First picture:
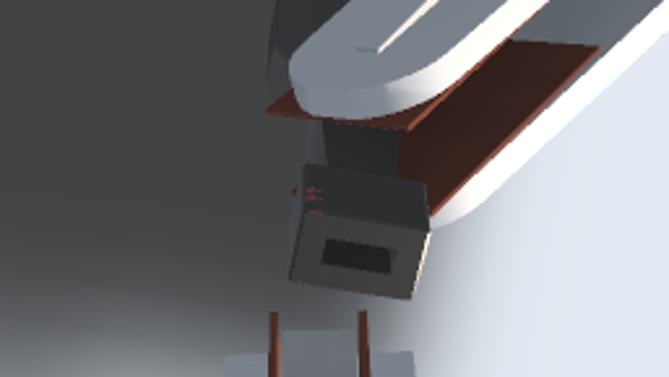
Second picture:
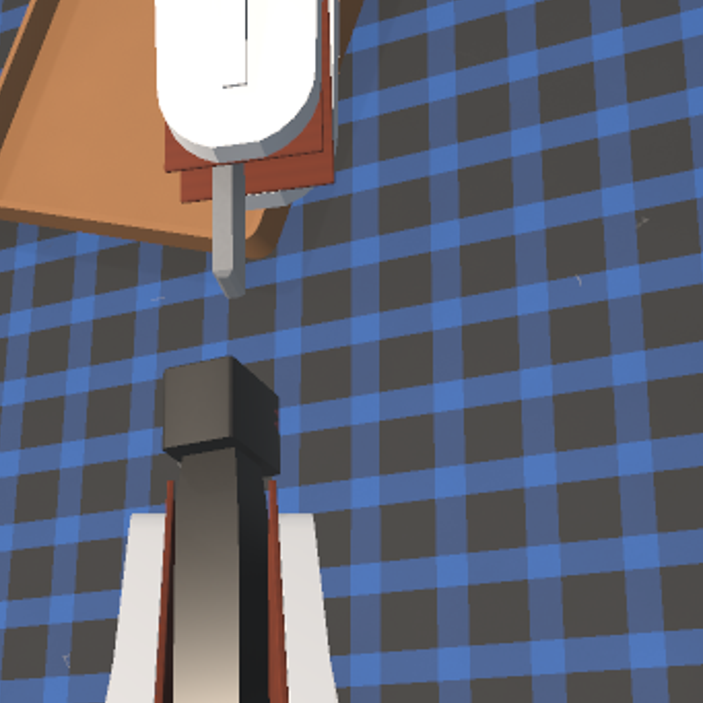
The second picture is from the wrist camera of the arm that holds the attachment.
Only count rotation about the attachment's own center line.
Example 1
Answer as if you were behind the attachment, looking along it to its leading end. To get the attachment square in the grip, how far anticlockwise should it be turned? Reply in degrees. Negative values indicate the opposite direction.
-26

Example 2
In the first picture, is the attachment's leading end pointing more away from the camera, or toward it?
toward

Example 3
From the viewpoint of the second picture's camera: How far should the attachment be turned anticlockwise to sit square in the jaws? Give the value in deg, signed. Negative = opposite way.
-26
